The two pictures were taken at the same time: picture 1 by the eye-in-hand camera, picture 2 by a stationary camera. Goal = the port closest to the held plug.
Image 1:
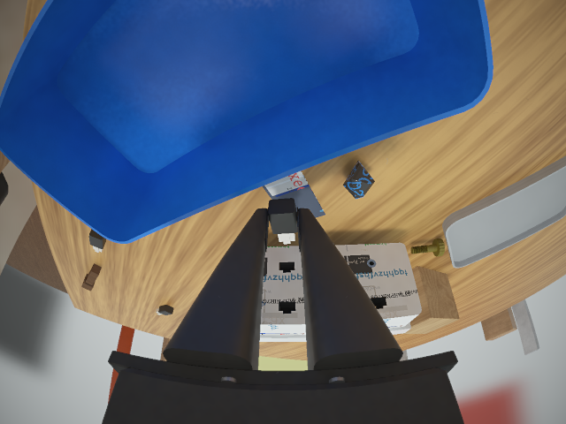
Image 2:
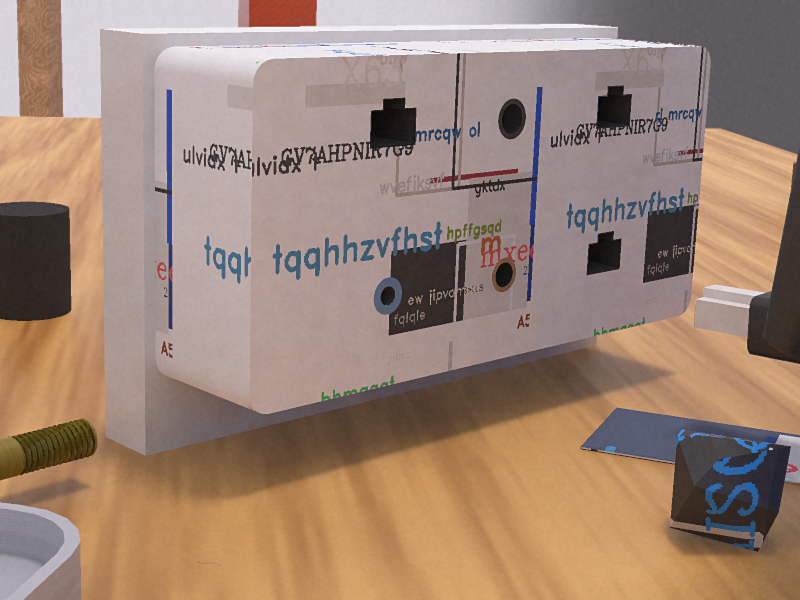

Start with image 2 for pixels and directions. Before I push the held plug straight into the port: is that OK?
No. Tilt the held plug's back end 3° down in the image and 4° closer to the camera, pivoting on its leading end. Move the held plug 7 mm up in the image and 1 mm closer to the camera. Then slide it straight in.
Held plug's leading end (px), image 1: [287, 237]
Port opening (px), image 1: [286, 266]
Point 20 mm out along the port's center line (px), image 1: [286, 253]
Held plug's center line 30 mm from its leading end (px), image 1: [282, 213]
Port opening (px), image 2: [604, 256]
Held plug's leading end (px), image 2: [707, 309]
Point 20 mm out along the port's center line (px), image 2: [670, 271]
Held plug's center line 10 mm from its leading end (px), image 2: [746, 316]
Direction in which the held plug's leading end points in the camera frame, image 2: [-0.74, -0.15, 0.65]
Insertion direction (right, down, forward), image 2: [-0.68, -0.19, 0.70]
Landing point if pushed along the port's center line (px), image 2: [600, 284]
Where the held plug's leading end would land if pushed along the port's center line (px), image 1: [287, 259]
